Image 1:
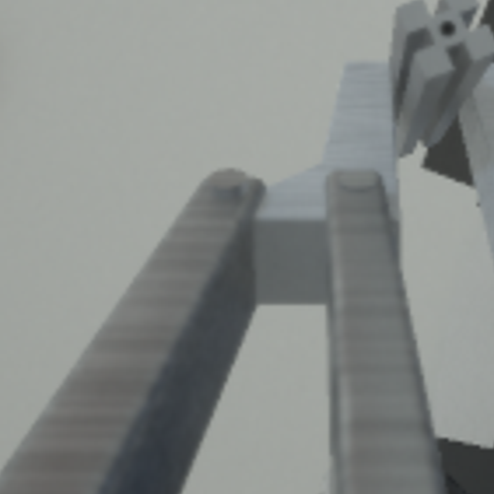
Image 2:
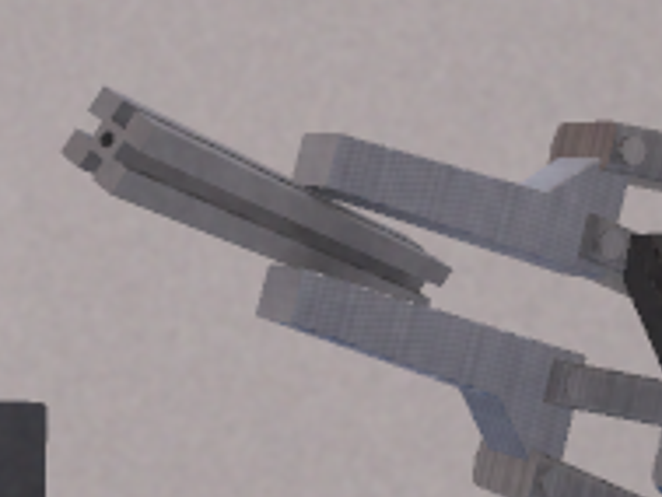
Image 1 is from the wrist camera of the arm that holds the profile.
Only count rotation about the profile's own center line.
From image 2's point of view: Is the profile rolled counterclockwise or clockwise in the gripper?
clockwise
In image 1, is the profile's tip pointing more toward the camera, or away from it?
away
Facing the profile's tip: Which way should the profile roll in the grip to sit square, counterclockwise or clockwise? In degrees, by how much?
22.3° counterclockwise
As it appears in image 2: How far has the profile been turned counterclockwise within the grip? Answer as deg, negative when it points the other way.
-22.3
